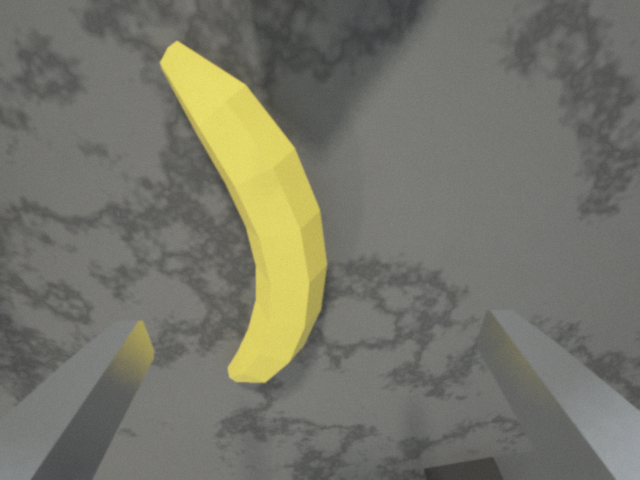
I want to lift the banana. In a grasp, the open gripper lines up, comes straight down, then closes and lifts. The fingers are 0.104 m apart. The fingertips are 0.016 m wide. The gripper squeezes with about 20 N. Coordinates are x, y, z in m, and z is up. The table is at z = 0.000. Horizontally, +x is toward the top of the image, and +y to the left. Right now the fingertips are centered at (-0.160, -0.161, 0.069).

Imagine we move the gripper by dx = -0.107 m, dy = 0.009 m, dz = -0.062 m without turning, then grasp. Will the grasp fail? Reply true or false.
true
